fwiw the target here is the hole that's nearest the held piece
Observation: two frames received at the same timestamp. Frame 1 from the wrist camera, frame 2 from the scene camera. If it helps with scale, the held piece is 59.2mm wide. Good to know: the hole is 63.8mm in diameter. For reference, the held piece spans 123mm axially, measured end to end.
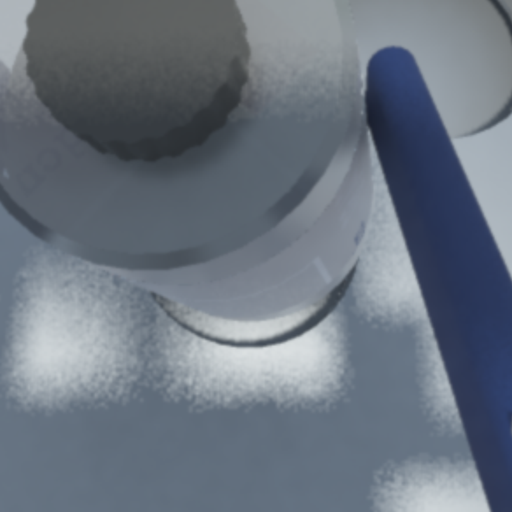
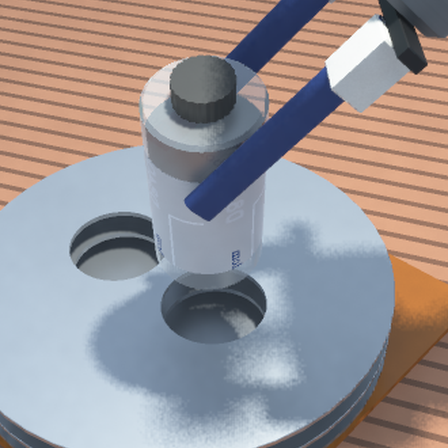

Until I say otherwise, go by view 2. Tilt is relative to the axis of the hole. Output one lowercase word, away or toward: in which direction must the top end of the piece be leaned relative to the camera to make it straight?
away

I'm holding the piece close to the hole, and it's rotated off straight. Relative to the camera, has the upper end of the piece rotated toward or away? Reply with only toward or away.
toward

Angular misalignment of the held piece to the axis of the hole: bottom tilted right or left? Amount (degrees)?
0°

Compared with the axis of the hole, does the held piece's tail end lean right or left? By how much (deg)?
0°
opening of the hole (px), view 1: (246, 232)
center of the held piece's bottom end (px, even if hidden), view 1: (248, 196)
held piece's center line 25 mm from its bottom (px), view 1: (233, 176)
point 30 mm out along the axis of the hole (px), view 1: (251, 214)
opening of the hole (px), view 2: (213, 303)
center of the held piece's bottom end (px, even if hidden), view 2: (208, 247)
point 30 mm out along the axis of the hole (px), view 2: (212, 267)
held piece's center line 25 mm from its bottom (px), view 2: (207, 219)
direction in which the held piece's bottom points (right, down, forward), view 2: [0.06, 0.46, 0.89]
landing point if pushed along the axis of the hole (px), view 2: (211, 305)
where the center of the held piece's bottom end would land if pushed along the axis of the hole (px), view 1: (241, 226)

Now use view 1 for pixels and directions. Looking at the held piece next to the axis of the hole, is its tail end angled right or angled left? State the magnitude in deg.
10° left
